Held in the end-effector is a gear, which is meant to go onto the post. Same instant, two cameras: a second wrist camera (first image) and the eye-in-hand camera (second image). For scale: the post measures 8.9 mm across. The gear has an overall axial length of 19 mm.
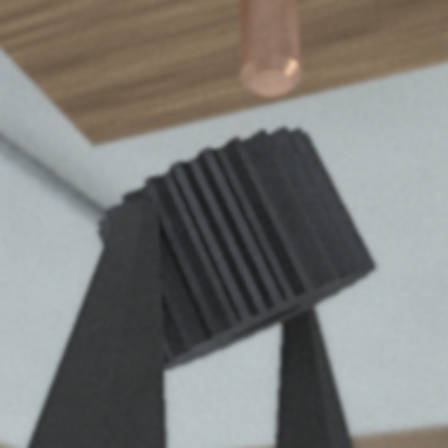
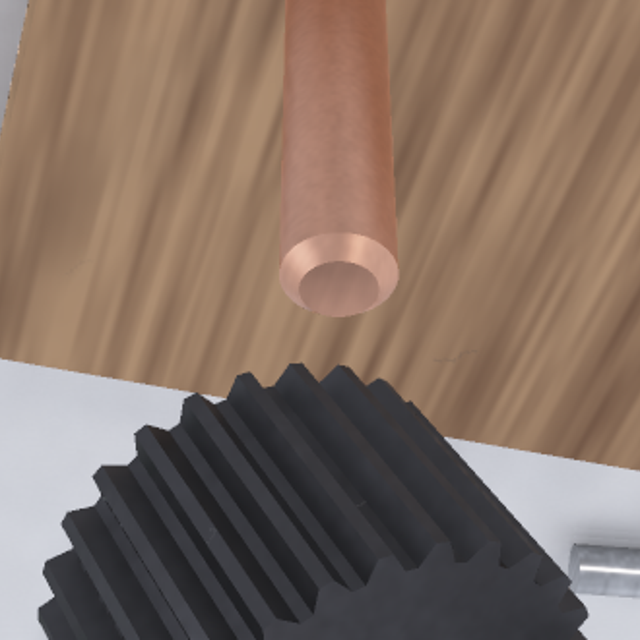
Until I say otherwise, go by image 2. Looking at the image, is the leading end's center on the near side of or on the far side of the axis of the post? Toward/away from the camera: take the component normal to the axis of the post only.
far side
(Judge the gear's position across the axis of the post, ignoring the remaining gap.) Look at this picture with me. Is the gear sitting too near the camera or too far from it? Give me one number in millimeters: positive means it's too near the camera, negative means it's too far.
-7 mm
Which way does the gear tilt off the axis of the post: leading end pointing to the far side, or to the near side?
far side
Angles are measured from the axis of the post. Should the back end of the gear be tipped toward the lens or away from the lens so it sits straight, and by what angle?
Away from the lens, 12.6°
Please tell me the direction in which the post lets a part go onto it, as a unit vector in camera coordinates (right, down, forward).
[0.00, -0.64, 0.77]
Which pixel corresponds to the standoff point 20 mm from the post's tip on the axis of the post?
x=341, y=512
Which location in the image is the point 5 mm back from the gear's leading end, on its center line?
x=281, y=598
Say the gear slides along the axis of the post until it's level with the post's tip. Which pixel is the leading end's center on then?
x=256, y=352
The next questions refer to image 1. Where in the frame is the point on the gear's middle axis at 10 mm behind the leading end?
x=237, y=255
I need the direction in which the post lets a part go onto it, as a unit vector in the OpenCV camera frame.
[0.00, -0.85, 0.52]
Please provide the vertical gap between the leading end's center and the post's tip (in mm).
18 mm
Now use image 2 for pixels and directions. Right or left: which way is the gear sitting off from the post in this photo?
left
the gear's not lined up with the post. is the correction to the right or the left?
to the right
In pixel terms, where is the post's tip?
x=339, y=289
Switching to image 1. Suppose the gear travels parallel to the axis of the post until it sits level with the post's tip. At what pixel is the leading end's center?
x=207, y=78
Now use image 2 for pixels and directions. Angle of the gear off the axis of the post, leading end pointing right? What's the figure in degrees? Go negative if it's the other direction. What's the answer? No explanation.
-26.6
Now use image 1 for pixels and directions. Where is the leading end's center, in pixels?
x=205, y=186
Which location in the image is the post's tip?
x=271, y=83
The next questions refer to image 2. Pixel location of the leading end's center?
x=249, y=551
